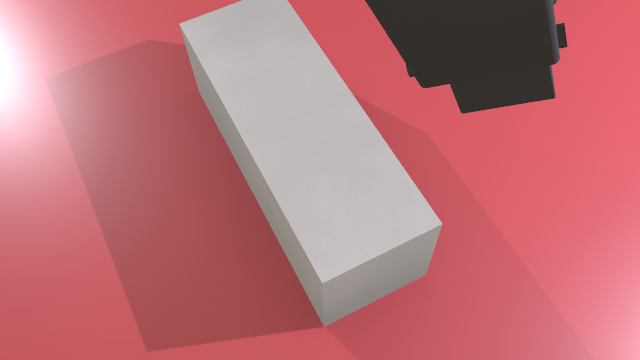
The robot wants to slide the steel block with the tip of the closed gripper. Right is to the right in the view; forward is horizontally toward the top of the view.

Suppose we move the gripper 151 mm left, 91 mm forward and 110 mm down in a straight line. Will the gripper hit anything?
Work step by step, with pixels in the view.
Path of the gripper's tip: [504, 78] to [110, 84]
Height above the table: 176 mm to 66 mm
Nothing is in the way.
Answer: No
